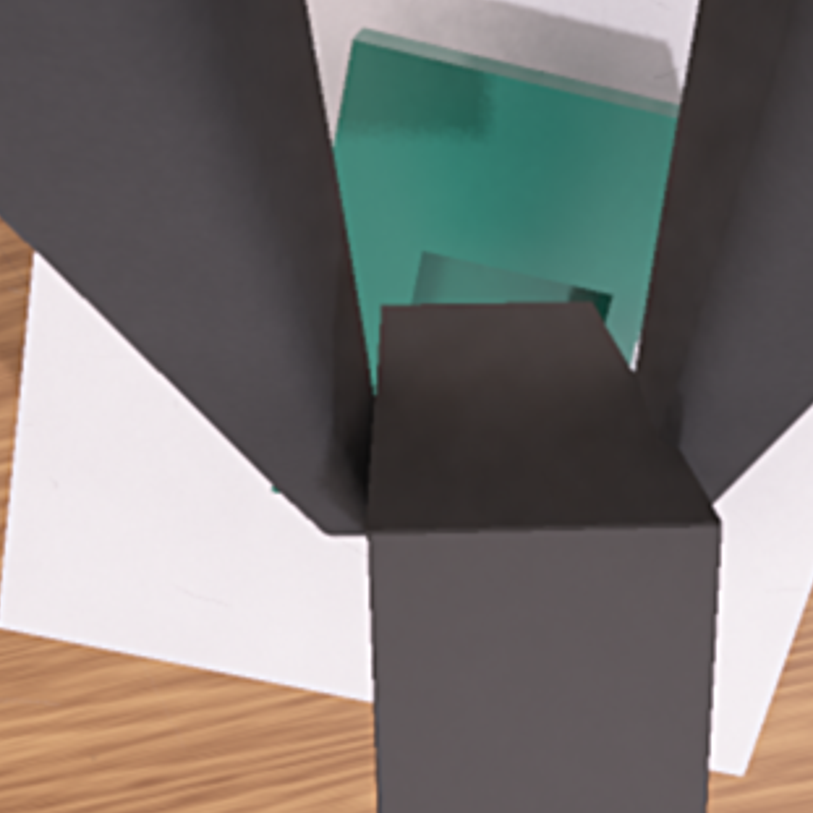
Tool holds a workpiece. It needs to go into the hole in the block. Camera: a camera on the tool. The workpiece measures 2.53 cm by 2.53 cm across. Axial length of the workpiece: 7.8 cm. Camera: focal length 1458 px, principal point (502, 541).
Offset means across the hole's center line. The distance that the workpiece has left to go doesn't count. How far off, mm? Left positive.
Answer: 1 mm
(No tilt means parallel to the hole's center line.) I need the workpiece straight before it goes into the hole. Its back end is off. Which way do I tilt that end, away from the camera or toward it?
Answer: Away from the camera.
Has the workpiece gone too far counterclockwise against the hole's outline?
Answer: Yes
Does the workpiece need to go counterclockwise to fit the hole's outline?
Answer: No
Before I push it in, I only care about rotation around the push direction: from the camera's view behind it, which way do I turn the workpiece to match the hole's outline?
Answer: Clockwise
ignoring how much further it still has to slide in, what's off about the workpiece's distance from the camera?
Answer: it's too close
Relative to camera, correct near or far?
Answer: Far
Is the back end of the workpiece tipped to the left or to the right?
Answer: right
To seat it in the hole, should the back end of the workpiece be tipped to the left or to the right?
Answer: left
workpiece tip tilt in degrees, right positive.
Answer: -4
